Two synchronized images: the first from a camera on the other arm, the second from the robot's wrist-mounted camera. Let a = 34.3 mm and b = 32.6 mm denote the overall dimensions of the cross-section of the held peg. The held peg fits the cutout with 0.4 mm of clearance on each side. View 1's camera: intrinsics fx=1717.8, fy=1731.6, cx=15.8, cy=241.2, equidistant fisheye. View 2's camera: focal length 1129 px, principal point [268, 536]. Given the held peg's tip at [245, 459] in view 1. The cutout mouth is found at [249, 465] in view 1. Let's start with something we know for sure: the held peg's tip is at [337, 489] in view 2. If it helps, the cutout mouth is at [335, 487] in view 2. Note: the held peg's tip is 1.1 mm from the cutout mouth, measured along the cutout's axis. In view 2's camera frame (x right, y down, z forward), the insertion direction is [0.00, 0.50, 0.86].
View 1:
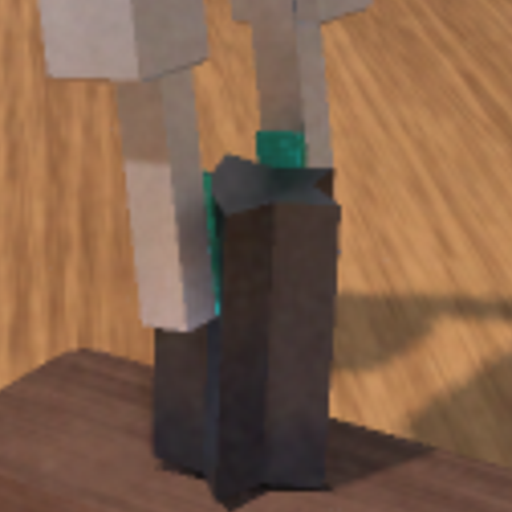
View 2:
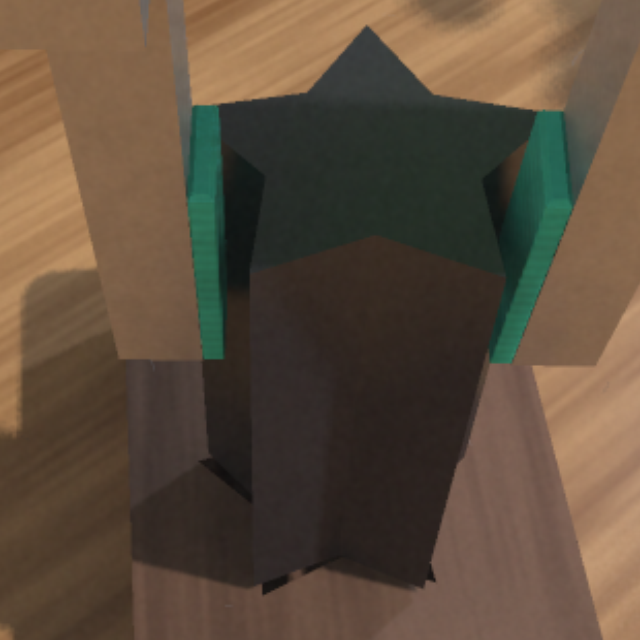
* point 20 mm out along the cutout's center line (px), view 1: [254, 370]
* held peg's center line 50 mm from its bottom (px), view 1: [255, 211]
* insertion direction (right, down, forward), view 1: [0.01, 0.93, 0.36]
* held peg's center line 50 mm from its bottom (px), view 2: [367, 199]
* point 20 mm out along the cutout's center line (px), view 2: [345, 395]
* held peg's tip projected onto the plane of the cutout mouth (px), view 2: [336, 494]
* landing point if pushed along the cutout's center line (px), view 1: [245, 464]
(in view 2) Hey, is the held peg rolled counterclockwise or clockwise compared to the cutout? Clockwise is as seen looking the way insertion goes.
clockwise
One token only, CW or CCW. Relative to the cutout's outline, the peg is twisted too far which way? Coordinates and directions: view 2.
CW
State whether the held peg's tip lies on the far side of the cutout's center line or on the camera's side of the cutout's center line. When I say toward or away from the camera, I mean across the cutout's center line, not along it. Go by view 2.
camera's side
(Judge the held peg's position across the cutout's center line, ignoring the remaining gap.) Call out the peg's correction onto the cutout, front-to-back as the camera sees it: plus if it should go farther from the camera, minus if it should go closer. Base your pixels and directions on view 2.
+1 mm
